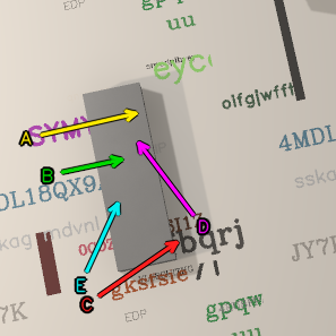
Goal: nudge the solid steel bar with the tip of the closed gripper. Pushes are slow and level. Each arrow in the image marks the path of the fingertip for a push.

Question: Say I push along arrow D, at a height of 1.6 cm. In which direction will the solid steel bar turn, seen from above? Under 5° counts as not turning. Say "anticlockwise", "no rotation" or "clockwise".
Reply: anticlockwise
